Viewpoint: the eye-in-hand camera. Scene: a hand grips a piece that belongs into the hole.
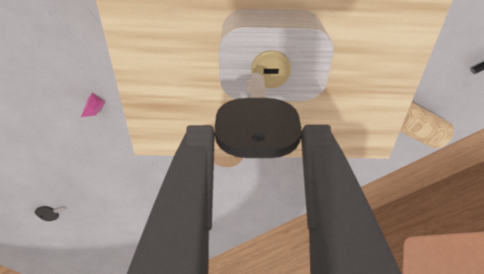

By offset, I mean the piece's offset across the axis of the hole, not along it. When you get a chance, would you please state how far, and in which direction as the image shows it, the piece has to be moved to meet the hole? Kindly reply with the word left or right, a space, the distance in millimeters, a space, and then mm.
right 7.0 mm
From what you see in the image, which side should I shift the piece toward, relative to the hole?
The right
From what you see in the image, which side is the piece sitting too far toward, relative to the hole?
The left
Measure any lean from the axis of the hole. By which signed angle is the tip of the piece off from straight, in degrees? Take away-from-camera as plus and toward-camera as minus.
-2°
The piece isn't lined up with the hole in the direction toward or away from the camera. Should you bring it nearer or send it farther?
Farther
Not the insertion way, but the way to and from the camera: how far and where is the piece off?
6.8 mm too close to the camera
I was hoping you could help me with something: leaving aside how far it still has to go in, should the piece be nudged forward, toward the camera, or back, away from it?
back
